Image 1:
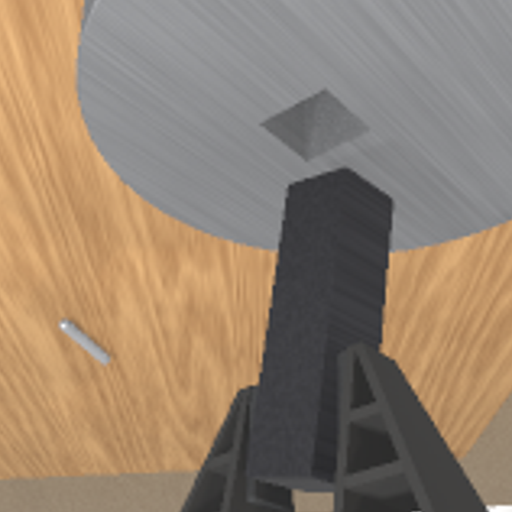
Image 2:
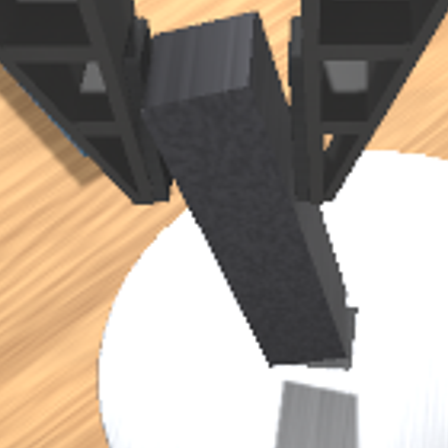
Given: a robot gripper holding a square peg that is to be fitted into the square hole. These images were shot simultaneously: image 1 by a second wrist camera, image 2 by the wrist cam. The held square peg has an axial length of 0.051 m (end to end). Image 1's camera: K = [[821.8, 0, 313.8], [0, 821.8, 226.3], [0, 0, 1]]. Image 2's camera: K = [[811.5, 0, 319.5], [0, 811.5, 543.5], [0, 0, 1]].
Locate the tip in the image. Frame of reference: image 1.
[341, 190]
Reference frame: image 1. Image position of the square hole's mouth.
[315, 127]
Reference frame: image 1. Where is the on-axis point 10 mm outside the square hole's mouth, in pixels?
[319, 171]
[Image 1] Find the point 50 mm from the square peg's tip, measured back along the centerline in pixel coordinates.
[307, 475]
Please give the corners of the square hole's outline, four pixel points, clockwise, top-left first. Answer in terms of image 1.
[259, 123], [325, 88], [371, 130], [307, 161]
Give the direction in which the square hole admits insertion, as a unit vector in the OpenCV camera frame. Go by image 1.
[-0.06, -0.84, 0.53]
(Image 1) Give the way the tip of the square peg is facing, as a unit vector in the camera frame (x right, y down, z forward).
[0.12, -0.90, 0.41]
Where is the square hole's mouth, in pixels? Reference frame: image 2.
[316, 335]
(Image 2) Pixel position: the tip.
[309, 331]
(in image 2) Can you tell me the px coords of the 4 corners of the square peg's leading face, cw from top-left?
[276, 307], [346, 296], [345, 357], [272, 366]
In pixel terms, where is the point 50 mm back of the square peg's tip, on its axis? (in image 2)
[203, 70]
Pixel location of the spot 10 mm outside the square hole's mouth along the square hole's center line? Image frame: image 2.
[315, 300]
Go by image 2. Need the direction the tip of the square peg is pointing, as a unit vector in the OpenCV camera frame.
[0.24, 0.39, 0.89]
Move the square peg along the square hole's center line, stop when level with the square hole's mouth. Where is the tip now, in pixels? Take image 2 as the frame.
[311, 365]
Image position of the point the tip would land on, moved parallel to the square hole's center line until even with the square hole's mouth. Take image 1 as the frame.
[336, 145]
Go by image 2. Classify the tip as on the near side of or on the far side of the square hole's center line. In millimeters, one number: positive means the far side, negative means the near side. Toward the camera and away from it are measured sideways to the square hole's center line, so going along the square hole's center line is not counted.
-6.8
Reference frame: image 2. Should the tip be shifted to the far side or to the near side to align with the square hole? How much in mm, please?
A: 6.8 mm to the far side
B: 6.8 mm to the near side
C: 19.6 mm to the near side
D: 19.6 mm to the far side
A
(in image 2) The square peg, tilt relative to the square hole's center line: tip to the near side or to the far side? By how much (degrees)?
Near side, 2 degrees
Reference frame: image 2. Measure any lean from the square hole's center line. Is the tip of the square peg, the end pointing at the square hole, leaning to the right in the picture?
Yes
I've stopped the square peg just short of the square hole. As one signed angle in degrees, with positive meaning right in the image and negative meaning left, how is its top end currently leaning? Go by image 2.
-13°
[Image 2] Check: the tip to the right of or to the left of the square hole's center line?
Left
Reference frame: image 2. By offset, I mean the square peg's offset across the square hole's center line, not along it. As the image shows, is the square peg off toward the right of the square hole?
No
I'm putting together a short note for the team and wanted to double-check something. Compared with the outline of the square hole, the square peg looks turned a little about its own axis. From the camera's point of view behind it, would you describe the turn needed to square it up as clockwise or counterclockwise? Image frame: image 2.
Clockwise
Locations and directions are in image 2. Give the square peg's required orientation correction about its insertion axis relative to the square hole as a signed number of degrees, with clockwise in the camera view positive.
5°
